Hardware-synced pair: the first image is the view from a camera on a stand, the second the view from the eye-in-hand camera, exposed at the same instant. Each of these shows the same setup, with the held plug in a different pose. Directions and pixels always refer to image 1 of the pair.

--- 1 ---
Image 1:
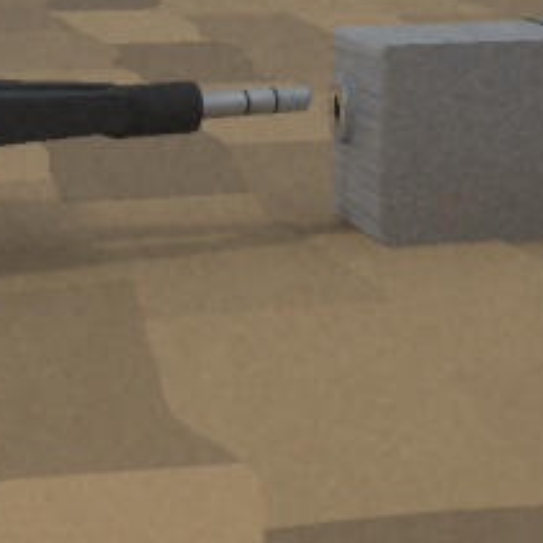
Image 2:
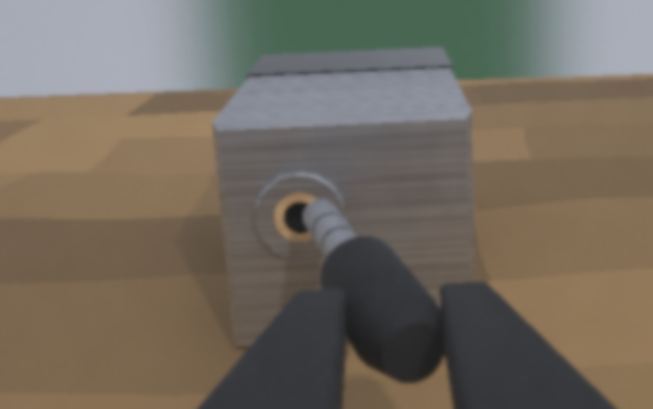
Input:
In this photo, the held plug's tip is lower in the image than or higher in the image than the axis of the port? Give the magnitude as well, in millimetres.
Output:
3 mm higher

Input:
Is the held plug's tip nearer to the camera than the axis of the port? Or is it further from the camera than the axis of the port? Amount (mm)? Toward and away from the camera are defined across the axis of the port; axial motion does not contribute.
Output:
5 mm nearer

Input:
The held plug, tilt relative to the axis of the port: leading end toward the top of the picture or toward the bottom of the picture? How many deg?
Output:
1.6° up
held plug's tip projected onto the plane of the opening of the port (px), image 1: (340, 96)

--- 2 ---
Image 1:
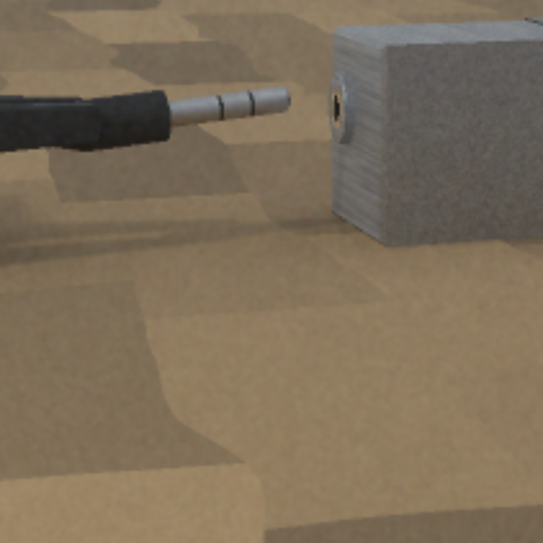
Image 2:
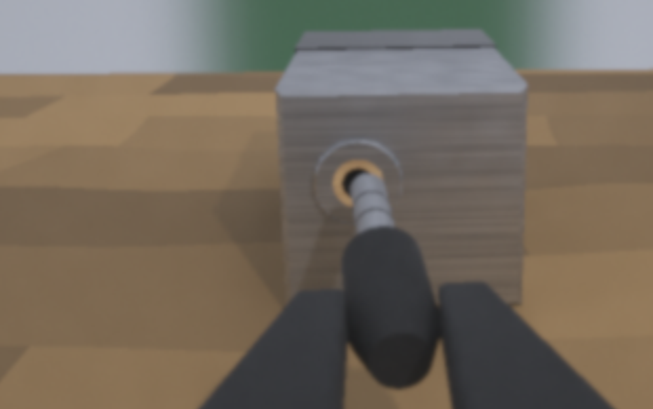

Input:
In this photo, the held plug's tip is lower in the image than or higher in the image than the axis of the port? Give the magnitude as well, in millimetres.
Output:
3 mm higher

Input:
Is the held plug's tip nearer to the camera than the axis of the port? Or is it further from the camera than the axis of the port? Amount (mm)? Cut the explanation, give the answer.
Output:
2 mm nearer

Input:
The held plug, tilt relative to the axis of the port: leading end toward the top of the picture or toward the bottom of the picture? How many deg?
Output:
5.0° up
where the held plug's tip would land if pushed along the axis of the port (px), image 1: (338, 96)
